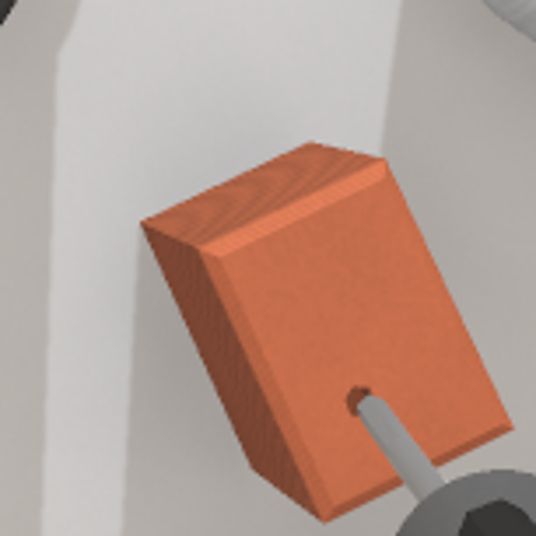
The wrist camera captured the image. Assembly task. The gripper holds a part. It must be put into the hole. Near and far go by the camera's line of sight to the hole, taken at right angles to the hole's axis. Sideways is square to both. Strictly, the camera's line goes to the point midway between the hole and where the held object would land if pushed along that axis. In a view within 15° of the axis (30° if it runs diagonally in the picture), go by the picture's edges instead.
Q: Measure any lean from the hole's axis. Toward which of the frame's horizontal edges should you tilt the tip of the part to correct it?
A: Toward the bottom edge
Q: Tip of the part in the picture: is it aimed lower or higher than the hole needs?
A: higher
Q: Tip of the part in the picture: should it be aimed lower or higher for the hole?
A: lower
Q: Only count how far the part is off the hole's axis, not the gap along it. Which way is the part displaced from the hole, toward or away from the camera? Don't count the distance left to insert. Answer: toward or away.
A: toward
